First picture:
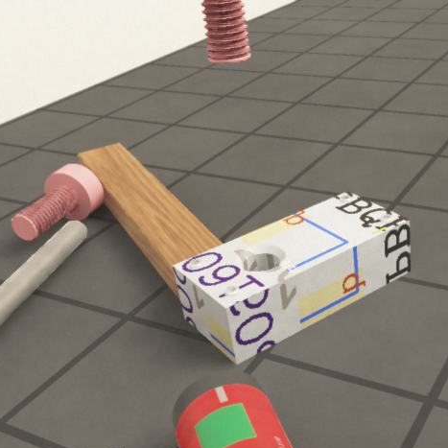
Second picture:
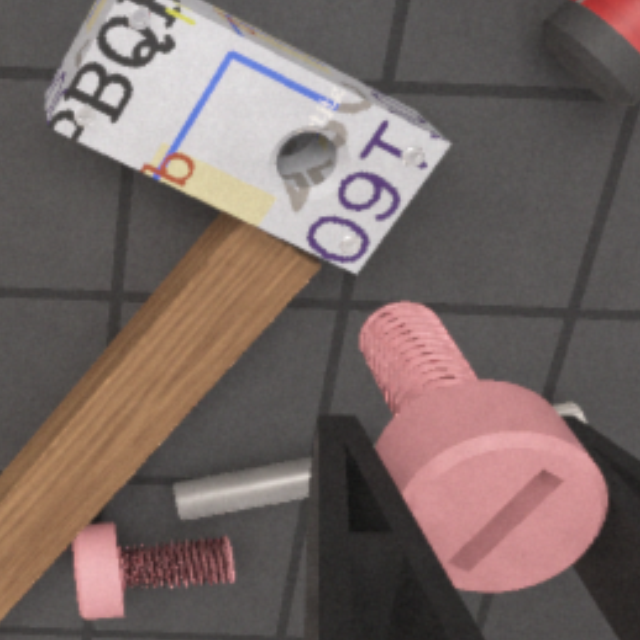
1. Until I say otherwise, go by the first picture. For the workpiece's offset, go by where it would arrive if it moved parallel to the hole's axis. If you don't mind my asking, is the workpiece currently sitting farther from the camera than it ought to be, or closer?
farther

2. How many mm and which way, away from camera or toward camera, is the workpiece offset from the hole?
2.9 mm away from the camera.

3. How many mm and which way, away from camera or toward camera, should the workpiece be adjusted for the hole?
2.9 mm toward the camera.
